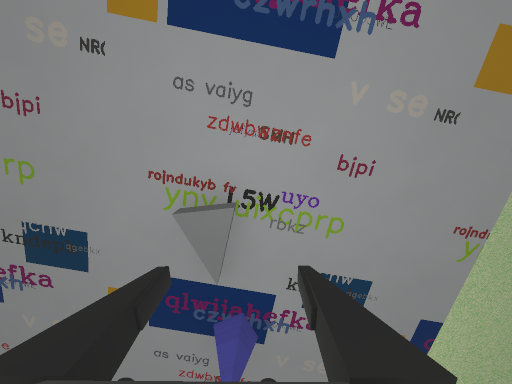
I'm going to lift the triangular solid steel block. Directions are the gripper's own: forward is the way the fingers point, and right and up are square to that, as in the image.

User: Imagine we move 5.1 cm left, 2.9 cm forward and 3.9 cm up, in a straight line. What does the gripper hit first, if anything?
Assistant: Nothing

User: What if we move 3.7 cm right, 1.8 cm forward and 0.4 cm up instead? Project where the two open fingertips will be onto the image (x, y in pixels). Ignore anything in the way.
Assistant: (237, 251) and (347, 250)

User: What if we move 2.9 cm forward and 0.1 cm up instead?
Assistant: (189, 246) and (290, 246)

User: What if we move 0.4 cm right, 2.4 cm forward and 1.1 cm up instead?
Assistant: (189, 237) and (296, 236)

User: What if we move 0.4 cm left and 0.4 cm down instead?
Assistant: (164, 281) and (290, 280)

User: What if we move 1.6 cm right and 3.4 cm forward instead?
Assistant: (212, 245) and (310, 244)

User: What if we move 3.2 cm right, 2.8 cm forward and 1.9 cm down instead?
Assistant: (233, 272) and (332, 271)

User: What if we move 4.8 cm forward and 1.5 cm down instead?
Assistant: (198, 253) and (285, 252)
